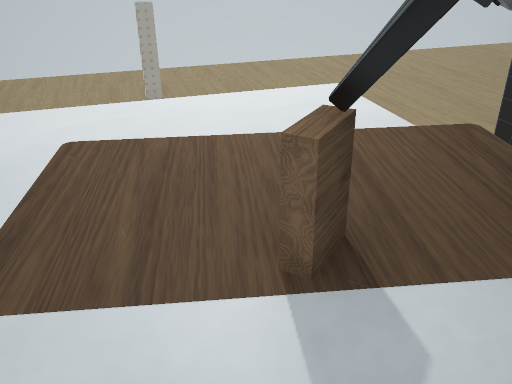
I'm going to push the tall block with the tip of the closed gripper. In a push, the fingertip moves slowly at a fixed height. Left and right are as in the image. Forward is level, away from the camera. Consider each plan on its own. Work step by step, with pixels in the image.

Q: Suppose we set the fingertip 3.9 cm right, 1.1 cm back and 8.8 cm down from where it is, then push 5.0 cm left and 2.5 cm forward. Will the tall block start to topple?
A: Center of mass: (317, 190)
Path: (393, 248) to (308, 227)
The push is 0.8 cm up, and the edge of the base is 1.2 cm past the center of mass.
Tipping takes table friction over about 1.5, and most tables have less.
Answer: No.

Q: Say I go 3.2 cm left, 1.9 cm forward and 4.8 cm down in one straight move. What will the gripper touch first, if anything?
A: Path of the gripper's tip: (336, 104) to (276, 169)
Height above the table: 9.6 cm to 4.8 cm
After 0.7 cm, a finger hits the tall block at (335, 119).
Answer: The tall block

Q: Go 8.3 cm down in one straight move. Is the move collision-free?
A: Path of the gripper's tip: (336, 104) to (327, 232)
Height above the table: 9.6 cm to 1.3 cm
After 0.6 cm, a finger hits the tall block at (343, 119).
Answer: No

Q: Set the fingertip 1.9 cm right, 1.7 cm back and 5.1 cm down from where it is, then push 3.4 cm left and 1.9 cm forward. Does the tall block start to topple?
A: Center of mass: (317, 190)
Path: (367, 200) to (305, 186)
The push is 4.5 cm up, and the edge of the base is 1.1 cm past the center of mass.
Tipping takes table friction over about 0.2, and most tables have more.
Answer: Yes.

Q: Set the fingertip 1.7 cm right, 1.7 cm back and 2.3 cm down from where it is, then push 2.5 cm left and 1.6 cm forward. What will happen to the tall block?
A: Center of mass: (317, 190)
Path: (368, 155) to (319, 144)
The push is 7.3 cm up, and the edge of the base is 1.1 cm past the center of mass.
Tipping takes table friction over about 0.2, and most tables have more.
Answer: It starts to tip over.

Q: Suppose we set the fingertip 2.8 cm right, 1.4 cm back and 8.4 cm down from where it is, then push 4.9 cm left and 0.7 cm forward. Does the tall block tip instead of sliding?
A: Center of mass: (317, 190)
Path: (377, 245) to (295, 239)
The push is 1.2 cm up, and the edge of the base is 1.2 cm past the center of mass.
Tipping takes table friction over about 1.0, and most tables have less.
Answer: No
